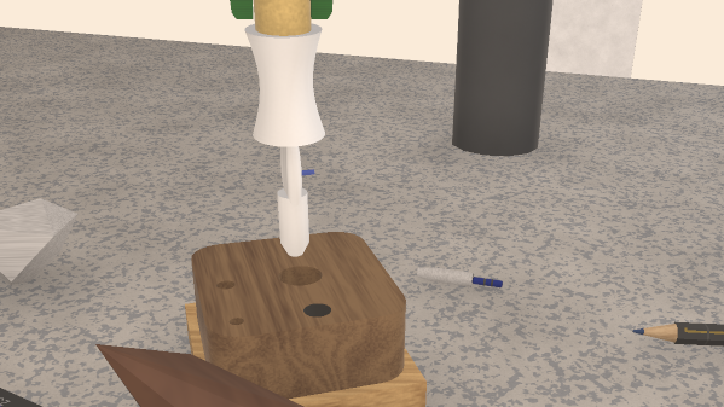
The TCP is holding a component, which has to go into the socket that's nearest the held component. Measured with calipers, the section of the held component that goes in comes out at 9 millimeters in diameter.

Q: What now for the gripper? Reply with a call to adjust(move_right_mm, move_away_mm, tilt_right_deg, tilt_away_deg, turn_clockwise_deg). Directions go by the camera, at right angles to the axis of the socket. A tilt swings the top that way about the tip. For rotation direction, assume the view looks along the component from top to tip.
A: adjust(6.4, 5.2, 1, 3, 0)

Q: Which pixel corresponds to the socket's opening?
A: (317, 310)

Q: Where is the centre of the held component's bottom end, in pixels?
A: (295, 252)

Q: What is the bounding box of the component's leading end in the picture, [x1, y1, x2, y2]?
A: [287, 249, 303, 256]

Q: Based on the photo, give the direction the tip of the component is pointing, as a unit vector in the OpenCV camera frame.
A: [-0.01, 0.88, 0.48]

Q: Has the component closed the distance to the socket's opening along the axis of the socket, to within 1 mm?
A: No

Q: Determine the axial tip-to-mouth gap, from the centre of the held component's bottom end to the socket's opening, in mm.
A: 24 mm

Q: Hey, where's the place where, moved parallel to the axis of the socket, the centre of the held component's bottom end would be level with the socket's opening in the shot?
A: (298, 318)
